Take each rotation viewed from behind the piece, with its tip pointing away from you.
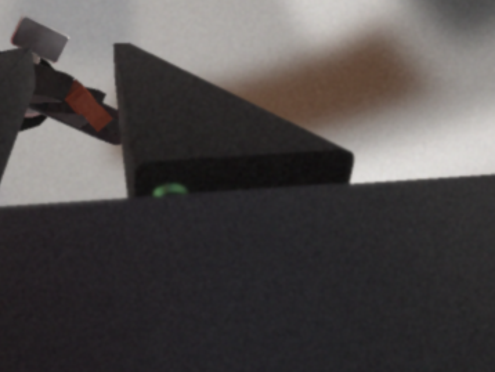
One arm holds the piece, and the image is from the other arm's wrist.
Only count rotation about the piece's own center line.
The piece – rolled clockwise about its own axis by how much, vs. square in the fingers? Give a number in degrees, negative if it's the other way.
-22
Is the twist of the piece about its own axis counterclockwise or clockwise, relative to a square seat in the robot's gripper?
counterclockwise
